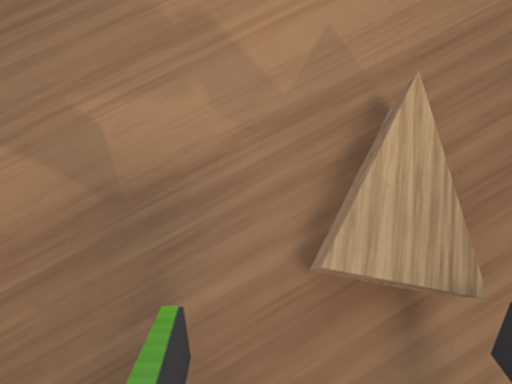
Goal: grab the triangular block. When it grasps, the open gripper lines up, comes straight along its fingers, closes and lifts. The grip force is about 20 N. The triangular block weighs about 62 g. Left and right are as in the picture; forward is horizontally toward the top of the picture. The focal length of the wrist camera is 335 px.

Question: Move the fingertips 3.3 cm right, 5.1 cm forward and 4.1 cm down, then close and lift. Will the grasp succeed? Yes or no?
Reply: Yes

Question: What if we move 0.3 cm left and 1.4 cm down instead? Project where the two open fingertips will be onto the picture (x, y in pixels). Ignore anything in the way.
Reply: (187, 327) and (463, 323)

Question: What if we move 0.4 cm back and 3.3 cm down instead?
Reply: (203, 332) and (447, 329)

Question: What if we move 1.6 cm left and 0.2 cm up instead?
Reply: (136, 333) and (452, 329)

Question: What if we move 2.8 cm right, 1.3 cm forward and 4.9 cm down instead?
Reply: (269, 289) and (483, 286)
